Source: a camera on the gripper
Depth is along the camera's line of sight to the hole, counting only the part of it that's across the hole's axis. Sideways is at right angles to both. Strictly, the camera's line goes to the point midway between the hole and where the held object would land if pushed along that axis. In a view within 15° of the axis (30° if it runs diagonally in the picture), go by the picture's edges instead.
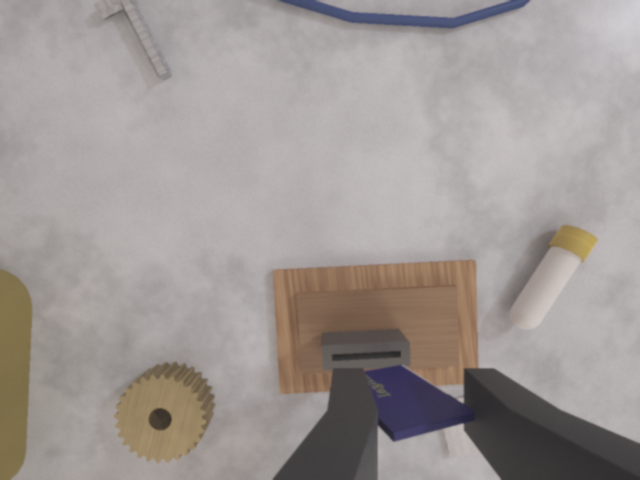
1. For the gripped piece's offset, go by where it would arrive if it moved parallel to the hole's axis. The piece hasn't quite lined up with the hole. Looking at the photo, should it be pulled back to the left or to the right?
It should be pulled back to the right.
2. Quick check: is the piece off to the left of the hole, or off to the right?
It's off to the left.
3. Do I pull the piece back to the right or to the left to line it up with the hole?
right
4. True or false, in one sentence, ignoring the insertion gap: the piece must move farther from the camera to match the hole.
False, it must not move farther from the camera.
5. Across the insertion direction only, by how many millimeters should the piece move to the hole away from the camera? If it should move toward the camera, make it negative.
-1.6 mm
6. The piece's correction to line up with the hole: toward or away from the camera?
Toward
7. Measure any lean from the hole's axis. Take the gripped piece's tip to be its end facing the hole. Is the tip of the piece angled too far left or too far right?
Too far left
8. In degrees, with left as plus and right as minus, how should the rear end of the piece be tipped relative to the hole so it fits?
+19°
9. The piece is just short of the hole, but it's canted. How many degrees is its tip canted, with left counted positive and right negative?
+19°
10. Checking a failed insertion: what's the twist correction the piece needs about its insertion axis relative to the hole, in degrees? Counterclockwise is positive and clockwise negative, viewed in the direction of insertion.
3°
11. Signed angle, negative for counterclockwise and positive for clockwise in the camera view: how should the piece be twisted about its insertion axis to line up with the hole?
-3°
